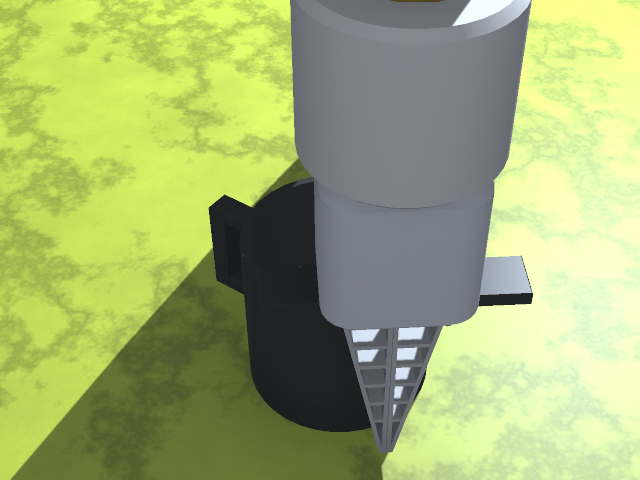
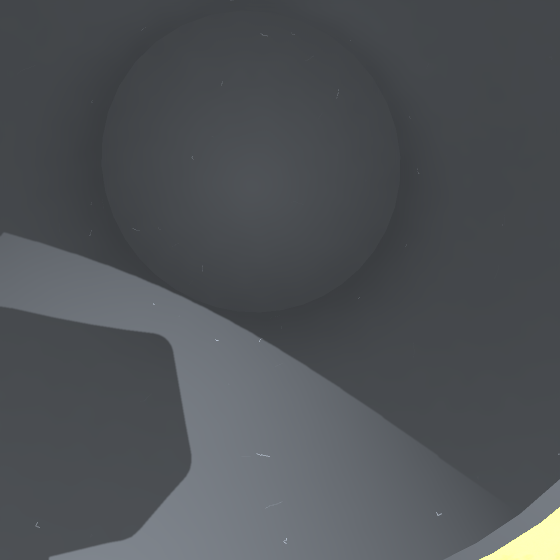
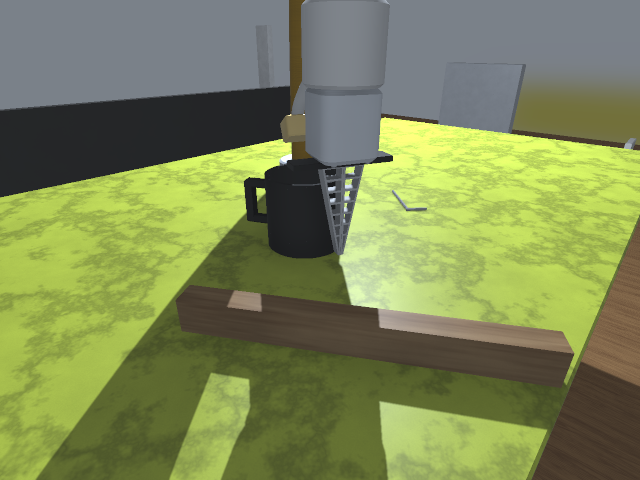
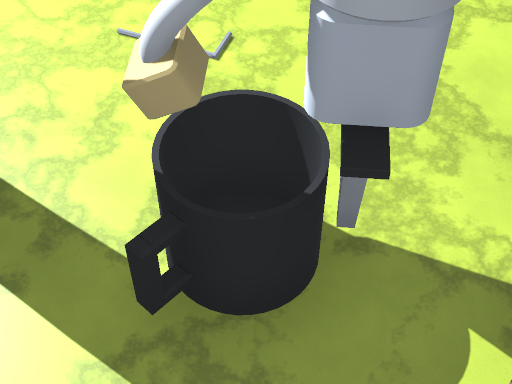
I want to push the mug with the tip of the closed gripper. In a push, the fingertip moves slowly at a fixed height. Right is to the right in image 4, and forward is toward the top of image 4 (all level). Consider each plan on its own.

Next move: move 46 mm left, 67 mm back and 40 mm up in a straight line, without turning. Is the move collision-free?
No

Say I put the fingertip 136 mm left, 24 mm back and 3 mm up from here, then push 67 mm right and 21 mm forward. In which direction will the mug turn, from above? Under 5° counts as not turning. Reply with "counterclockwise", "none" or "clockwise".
clockwise

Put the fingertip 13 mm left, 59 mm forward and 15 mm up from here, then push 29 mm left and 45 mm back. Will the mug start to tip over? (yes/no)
no

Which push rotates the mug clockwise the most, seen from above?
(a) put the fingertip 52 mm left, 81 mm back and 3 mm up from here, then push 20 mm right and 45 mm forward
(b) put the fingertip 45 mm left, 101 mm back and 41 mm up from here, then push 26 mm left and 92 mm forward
(b)

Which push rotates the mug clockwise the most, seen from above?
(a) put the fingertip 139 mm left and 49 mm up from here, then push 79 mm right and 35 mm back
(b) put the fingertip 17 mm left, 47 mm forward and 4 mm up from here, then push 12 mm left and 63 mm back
(b)
